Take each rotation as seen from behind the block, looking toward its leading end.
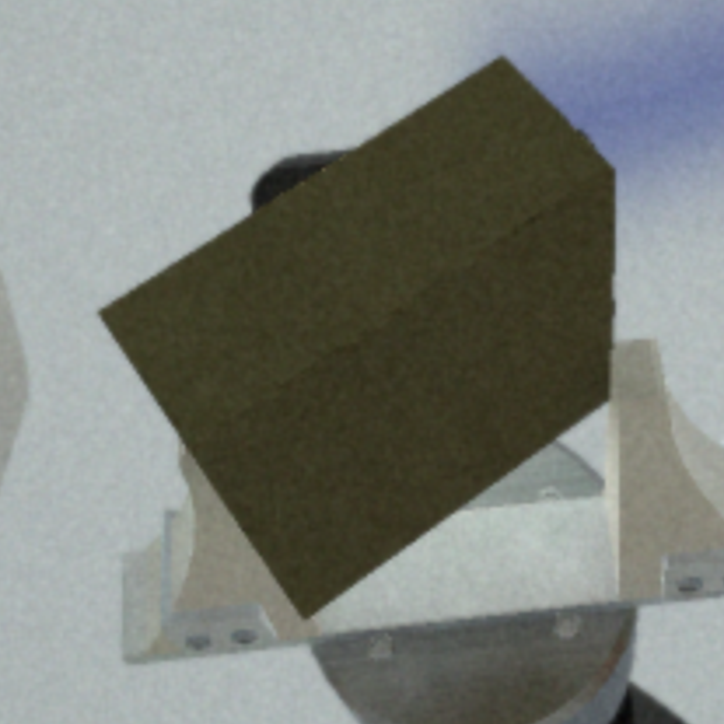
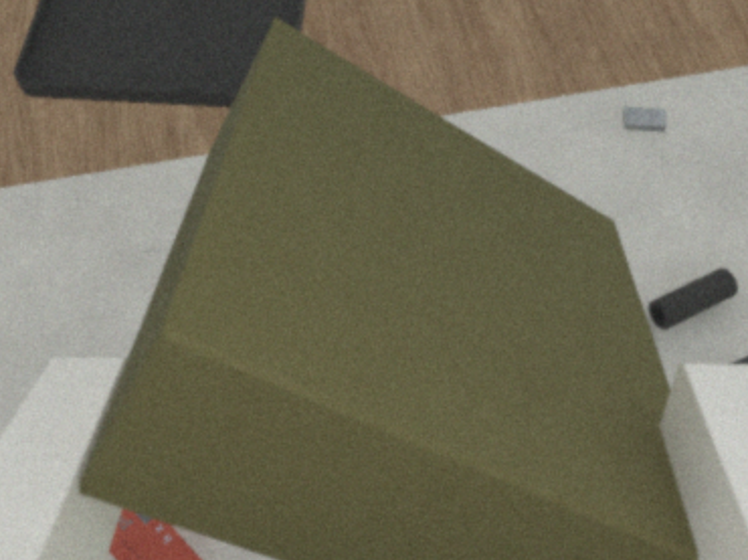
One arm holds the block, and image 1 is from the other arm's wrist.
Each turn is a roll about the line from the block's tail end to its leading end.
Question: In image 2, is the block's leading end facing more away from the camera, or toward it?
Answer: Away

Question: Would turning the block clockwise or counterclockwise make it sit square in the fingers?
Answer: Counterclockwise
